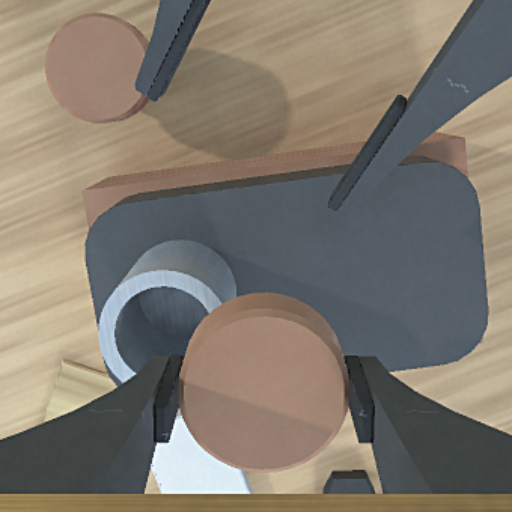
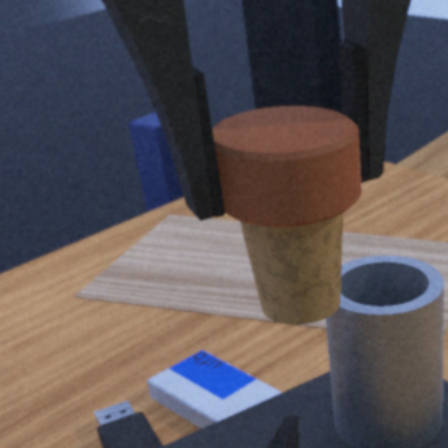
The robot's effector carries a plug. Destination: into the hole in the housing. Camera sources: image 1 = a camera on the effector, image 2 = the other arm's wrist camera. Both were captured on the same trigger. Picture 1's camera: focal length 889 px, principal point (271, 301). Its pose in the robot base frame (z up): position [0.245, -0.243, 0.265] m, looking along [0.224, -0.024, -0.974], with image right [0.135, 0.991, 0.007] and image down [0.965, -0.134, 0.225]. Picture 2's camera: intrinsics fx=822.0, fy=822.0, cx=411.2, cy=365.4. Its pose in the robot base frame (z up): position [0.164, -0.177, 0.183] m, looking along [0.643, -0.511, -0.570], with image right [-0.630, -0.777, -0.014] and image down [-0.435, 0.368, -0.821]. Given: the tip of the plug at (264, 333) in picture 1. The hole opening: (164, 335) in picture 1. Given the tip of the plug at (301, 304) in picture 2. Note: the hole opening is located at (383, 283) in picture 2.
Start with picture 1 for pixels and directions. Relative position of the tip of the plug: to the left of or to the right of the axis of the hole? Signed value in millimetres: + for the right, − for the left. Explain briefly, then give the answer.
Tip at (264, 333), hole at (164, 335)
Gap along the axis ≈ 1.3 mm
Pushed straight in, it lands at (264, 331)
Its miss has a component of 96.8 px to the right
Scale that way ≈ 5.14 px/mm
Offset = 96.8 / 5.14 = 18.8 mm
So: 18.8

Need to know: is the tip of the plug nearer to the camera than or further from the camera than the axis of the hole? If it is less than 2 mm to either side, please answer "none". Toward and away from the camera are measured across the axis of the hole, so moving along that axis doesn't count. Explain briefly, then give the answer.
Picture 1: tip at (264, 333), hole at (164, 335)
Picture 2: tip at (301, 304), hole at (383, 283)
Let g be the gap along the axis, d the offset away from picture 1's camera, and s the offset to the right in picture 1
s ≈ 18.8 mm
In picture 1 it looks -7.6 mm out along the axis: 0.28 g + 0.94 d - 0.18 s = -7.6
In picture 2 it looks -3.6 mm out along the axis: 0.87 g + 0.46 d - 0.14 s = -3.6
Solving: g = 1.5 mm, d = -4.9 mm
So: Nearer
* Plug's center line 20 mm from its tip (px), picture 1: (264, 364)
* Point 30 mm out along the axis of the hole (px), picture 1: (144, 383)
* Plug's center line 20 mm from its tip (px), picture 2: (291, 211)
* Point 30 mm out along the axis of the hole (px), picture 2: (378, 146)
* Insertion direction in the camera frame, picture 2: [0.01, 0.82, 0.57]
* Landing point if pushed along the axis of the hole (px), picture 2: (301, 309)
